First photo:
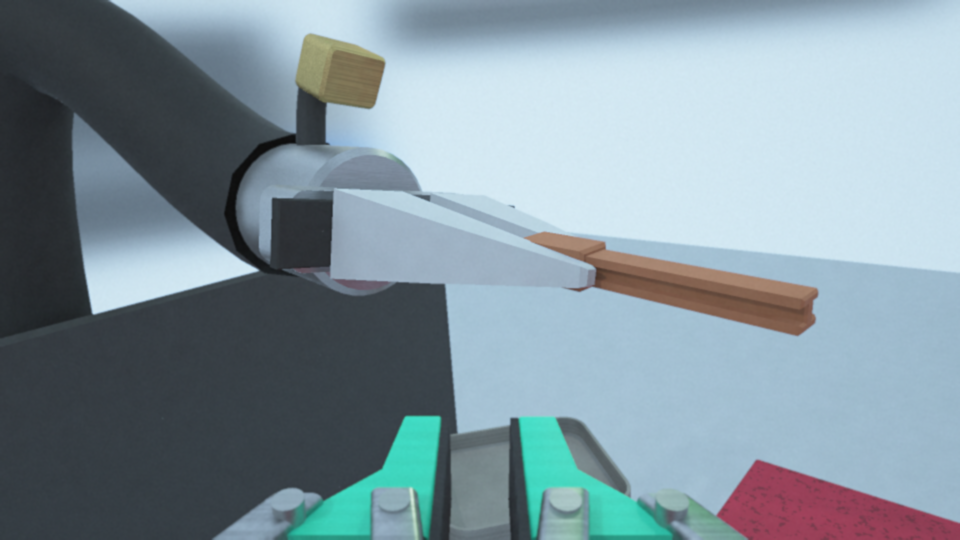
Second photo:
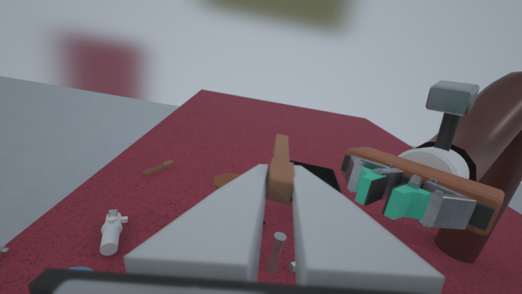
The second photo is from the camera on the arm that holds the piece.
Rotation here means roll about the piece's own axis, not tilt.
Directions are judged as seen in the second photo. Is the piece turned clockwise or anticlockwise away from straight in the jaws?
clockwise
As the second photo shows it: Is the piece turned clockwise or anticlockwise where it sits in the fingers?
clockwise
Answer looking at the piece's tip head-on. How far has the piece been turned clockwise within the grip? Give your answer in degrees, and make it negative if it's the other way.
-12
